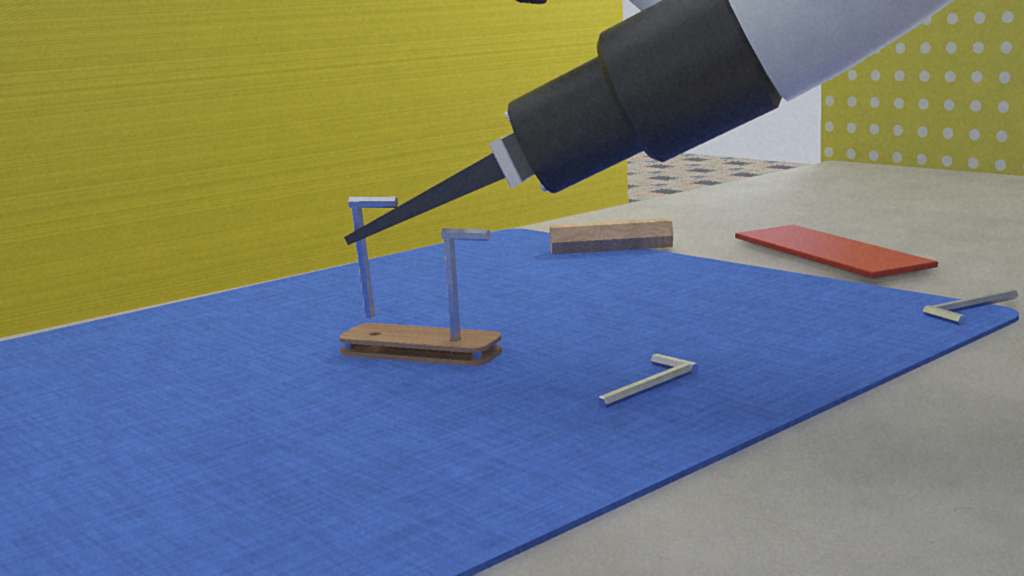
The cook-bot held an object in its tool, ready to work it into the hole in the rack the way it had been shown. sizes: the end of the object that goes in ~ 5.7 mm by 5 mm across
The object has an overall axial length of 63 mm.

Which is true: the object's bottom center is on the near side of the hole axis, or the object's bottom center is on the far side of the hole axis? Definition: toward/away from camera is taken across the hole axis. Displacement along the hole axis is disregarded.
near side

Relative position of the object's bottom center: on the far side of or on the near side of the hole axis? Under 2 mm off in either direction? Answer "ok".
near side
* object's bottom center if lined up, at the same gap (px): (373, 314)
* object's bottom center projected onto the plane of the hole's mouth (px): (371, 335)

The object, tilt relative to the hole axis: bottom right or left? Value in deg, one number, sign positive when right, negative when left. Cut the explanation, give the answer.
+2
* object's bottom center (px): (370, 316)
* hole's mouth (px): (374, 333)
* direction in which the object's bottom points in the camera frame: [0.08, 0.94, 0.34]
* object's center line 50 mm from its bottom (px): (358, 222)

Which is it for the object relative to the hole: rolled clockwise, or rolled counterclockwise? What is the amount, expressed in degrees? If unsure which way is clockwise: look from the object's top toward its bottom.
Hard to tell from this view: somewhere between 3° clockwise and 38° counterclockwise. I'd look again from closer, or from another side.

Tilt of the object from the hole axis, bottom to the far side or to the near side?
far side

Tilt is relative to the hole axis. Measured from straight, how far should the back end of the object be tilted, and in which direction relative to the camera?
6°, away from the camera

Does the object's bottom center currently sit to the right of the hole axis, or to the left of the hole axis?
left

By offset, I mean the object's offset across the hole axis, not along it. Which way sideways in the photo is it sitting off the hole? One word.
left
